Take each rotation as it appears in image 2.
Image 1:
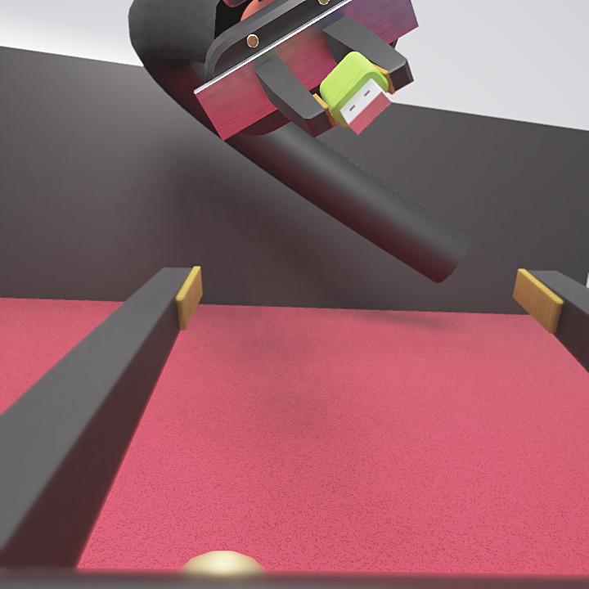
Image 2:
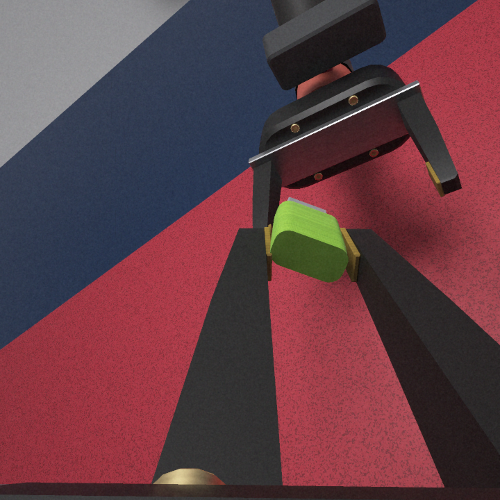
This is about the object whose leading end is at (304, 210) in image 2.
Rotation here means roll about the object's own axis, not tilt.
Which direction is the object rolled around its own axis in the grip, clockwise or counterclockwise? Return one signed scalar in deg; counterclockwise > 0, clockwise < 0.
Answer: -19

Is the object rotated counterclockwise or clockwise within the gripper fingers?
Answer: Clockwise

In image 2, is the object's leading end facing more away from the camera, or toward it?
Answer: Away
